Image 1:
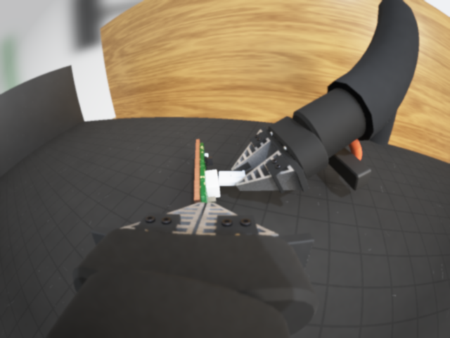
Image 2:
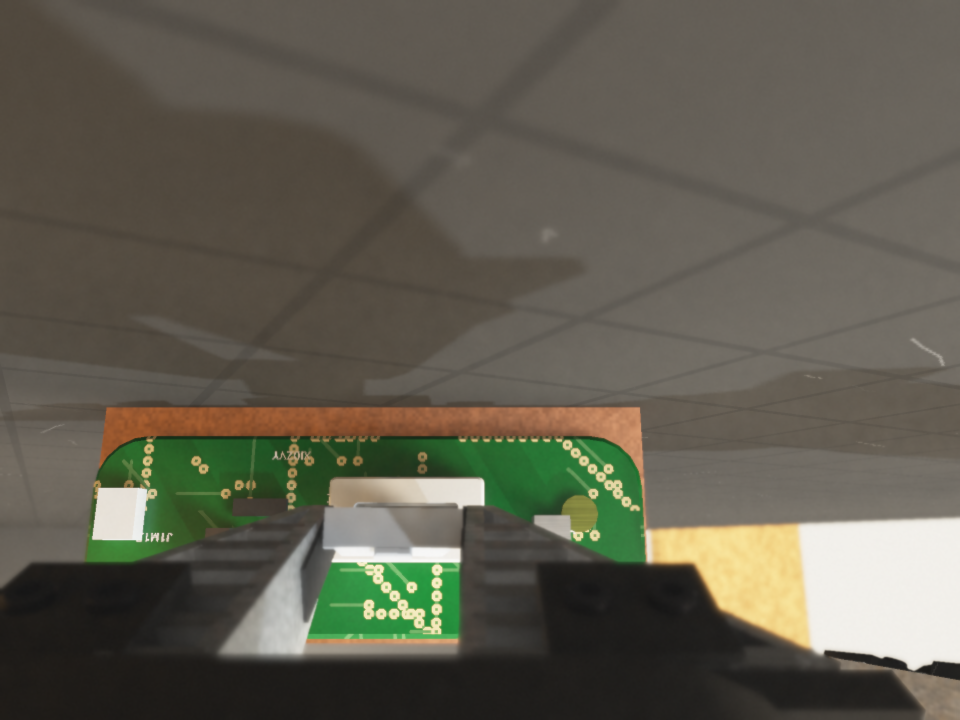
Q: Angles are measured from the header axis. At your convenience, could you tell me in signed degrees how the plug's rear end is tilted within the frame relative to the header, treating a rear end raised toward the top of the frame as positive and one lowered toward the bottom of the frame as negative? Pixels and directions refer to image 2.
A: +3°

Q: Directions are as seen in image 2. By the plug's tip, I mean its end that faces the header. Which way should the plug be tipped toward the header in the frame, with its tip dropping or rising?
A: rising

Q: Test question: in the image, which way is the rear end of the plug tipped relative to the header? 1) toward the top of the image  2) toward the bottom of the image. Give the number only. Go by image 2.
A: 1

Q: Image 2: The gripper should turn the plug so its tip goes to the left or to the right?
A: So the tip goes to the right.

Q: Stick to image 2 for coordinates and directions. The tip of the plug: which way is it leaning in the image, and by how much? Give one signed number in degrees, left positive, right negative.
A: 7°

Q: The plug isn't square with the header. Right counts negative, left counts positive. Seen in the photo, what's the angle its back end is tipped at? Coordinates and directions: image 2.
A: -7°

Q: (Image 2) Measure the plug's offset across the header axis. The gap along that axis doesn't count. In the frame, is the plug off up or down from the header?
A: down

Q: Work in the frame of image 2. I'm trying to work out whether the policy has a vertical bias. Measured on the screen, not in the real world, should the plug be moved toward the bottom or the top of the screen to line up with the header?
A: Top

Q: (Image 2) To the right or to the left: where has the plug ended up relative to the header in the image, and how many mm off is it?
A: To the left, 2.0 mm
